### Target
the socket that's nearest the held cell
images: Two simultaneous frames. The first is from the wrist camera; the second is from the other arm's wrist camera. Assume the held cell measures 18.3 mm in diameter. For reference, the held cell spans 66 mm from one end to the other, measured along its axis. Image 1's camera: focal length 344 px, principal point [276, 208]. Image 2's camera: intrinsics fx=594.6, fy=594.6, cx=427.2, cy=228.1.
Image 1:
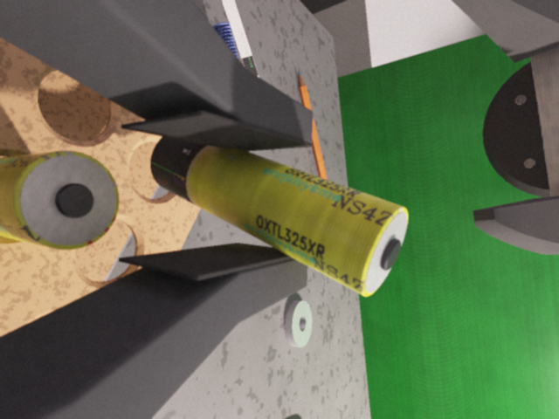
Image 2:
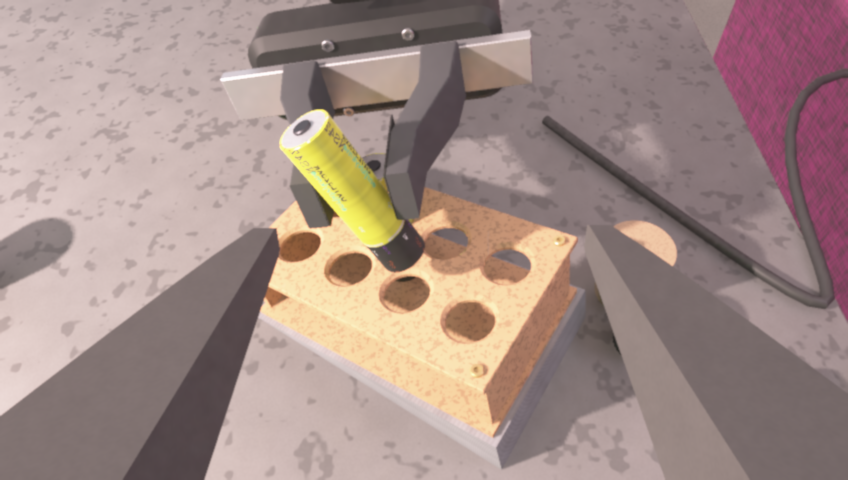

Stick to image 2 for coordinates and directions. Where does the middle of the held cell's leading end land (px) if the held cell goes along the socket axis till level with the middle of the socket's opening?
[412, 279]
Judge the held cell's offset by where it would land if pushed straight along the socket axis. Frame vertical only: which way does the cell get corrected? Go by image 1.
Toward the bottom
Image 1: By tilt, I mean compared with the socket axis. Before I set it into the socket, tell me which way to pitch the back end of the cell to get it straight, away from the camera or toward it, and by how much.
Away from the camera by 3°
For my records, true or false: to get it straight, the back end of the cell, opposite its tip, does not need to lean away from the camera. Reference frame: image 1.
False
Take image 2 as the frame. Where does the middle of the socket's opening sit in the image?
[406, 290]
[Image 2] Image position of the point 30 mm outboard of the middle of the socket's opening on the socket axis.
[389, 240]
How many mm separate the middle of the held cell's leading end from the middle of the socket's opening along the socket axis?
16.2 mm
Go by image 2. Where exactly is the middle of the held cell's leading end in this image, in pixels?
[404, 253]
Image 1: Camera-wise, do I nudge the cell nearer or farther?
farther
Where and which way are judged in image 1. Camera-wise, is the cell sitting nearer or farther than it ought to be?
nearer
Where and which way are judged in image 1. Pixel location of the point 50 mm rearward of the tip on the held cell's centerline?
[320, 223]
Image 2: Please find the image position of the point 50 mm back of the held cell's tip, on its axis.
[330, 162]
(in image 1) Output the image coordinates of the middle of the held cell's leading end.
[177, 160]
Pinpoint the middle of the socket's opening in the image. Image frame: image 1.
[157, 170]
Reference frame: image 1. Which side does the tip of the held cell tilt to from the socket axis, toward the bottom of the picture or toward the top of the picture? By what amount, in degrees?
Up, 17 degrees
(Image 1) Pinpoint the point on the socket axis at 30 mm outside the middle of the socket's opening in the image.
[224, 168]
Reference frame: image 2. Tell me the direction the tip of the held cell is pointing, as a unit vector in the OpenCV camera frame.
[0.46, 0.62, 0.63]
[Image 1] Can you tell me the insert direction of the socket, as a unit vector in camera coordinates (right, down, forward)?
[-0.82, -0.04, 0.57]
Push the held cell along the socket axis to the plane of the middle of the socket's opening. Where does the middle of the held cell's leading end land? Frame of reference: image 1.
[144, 162]
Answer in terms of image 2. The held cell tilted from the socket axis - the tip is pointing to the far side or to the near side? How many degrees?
Near side, 6 degrees
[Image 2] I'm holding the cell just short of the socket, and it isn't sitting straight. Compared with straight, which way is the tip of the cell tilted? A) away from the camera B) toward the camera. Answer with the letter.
B
